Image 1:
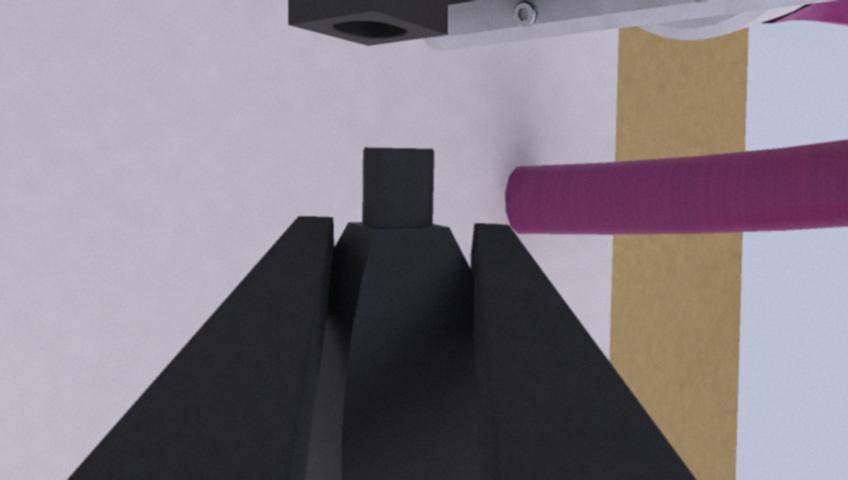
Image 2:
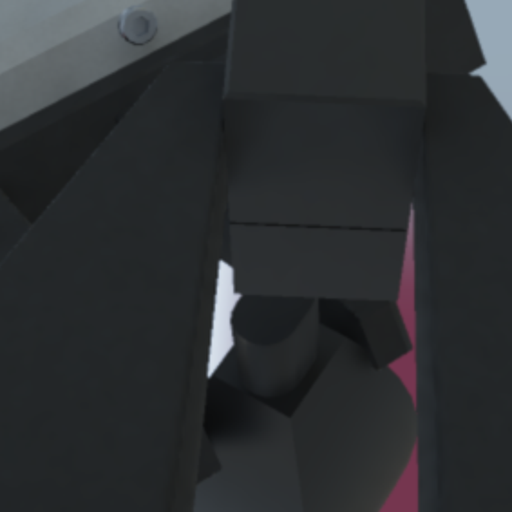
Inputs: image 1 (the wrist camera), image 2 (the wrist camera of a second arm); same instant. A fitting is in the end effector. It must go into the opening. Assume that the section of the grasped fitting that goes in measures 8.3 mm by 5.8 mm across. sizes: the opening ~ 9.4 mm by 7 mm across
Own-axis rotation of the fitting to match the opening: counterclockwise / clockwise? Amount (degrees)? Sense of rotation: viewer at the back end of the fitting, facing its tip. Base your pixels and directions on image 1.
30° clockwise
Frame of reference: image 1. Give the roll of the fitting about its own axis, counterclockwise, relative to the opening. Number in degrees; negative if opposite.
+30
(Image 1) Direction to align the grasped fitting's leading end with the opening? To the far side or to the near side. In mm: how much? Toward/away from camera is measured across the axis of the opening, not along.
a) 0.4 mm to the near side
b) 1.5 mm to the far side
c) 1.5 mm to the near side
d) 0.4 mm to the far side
b
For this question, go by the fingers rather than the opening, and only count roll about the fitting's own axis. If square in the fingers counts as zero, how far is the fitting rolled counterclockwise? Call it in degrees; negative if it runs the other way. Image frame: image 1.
-25
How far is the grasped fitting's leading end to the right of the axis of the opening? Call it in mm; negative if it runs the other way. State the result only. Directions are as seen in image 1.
+3.2
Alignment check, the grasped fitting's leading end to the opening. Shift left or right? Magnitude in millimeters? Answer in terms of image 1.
3.2 mm left
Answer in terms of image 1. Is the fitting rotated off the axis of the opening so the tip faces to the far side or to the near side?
Near side
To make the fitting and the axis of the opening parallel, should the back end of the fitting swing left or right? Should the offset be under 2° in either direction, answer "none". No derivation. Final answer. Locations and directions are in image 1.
none
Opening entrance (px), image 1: (370, 30)
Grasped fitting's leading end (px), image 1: (399, 147)
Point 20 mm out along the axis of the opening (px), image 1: (371, 207)
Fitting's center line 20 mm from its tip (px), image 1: (396, 322)
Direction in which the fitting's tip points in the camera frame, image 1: [0.02, -0.99, -0.12]
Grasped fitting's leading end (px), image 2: (273, 304)
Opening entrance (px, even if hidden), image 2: (319, 212)
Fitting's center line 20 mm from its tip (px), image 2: (285, 414)
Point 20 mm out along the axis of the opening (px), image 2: (314, 335)
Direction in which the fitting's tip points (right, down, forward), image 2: [-0.01, -0.60, -0.80]
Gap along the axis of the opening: 13.3 mm
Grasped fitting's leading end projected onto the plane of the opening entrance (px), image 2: (273, 219)
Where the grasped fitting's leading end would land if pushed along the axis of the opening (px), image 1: (398, 27)
